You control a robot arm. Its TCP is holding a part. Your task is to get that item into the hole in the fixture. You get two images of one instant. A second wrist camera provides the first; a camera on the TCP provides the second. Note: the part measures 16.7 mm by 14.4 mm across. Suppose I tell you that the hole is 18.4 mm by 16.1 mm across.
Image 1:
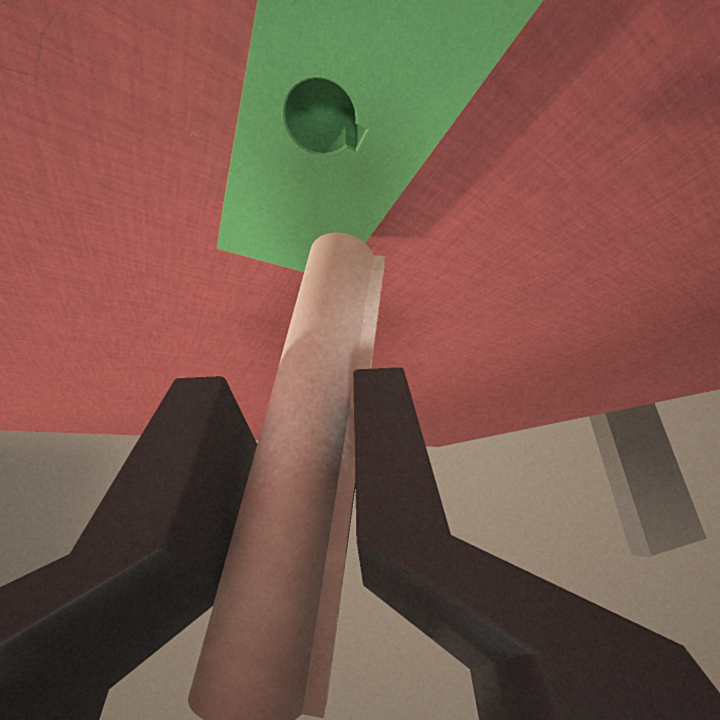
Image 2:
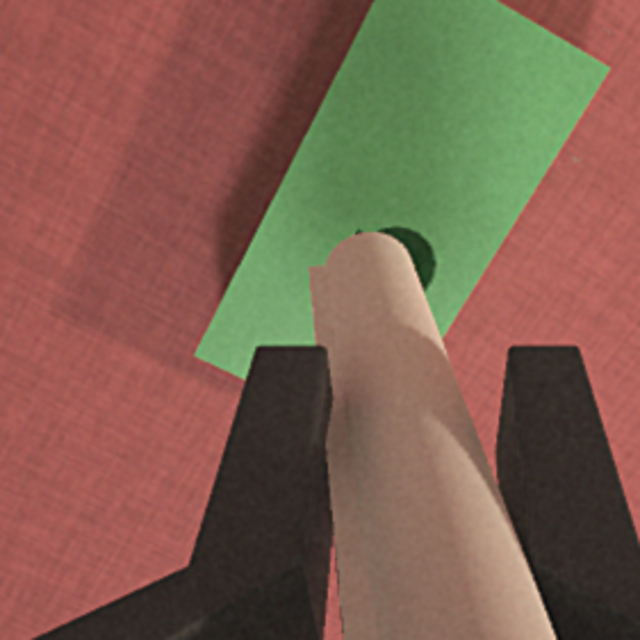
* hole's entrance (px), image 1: (320,120)
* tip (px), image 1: (342,258)
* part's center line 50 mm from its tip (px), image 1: (292,497)
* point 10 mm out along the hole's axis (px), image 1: (320,150)
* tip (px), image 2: (368,272)
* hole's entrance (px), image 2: (395,264)
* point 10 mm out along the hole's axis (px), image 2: (394,283)
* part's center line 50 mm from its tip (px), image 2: (423,490)
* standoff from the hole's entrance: 31 mm
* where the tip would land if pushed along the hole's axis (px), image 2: (377,216)
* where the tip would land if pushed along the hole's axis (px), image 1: (339,162)

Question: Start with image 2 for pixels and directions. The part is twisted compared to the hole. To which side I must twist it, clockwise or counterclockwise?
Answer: Clockwise

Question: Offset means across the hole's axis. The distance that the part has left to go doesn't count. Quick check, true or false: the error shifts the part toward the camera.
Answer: True

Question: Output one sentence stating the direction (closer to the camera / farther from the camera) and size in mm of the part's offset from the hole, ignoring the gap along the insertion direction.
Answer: The part is 10 mm closer to the camera.

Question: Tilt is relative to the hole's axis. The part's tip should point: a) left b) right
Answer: b

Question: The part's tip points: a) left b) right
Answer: a

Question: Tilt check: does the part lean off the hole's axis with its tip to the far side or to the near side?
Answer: near side

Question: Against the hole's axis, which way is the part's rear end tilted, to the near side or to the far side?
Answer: far side

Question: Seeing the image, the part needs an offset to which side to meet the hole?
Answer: The right

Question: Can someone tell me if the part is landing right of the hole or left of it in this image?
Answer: It's landing left of it.
